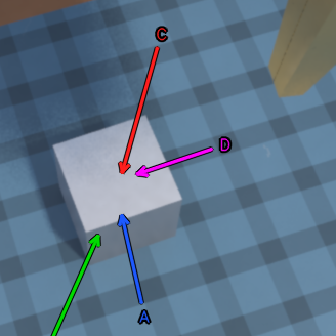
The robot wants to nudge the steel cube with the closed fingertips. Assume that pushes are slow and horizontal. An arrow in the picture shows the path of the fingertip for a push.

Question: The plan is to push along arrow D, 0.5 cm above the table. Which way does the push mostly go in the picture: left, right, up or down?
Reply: left

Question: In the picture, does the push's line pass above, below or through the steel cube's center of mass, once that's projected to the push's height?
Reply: Above it

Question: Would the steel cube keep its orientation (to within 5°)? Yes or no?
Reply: No
